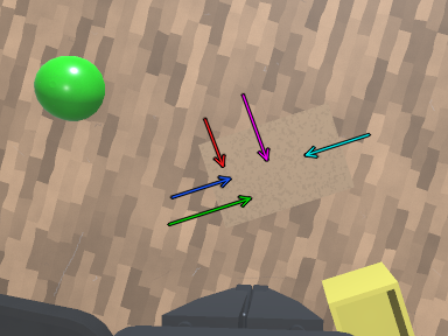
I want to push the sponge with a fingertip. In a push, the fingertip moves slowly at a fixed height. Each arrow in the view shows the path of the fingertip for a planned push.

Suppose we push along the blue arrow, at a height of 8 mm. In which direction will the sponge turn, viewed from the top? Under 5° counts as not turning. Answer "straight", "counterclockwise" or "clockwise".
straight
